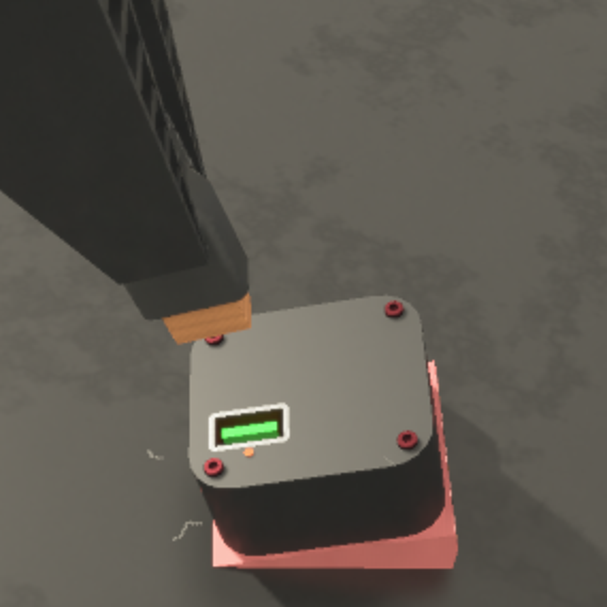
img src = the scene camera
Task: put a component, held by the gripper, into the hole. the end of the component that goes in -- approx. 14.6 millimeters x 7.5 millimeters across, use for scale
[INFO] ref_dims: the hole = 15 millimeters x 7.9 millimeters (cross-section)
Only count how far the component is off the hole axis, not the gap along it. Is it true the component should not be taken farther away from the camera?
No
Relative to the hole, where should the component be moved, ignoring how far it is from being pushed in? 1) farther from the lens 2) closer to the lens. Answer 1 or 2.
1
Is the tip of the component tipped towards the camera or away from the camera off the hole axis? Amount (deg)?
away, 2°
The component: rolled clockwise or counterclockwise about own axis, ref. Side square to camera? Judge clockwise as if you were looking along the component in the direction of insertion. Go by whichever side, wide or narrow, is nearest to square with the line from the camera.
clockwise
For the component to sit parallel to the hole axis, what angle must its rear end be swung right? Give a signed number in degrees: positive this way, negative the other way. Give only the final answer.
7
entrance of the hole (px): x=248, y=427
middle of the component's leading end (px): x=214, y=321
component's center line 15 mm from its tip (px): x=186, y=271
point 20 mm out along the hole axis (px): x=227, y=367
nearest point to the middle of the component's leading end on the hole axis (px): x=205, y=305
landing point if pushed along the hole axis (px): x=257, y=443
